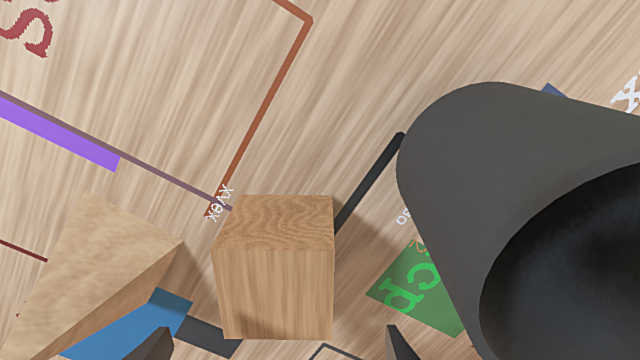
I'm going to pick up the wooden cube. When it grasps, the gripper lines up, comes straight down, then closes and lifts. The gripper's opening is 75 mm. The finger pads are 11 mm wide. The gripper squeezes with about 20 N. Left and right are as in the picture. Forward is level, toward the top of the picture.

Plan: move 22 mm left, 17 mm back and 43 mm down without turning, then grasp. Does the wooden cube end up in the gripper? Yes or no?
No

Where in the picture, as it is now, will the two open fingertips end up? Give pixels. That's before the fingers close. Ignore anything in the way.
(171, 285) and (322, 283)
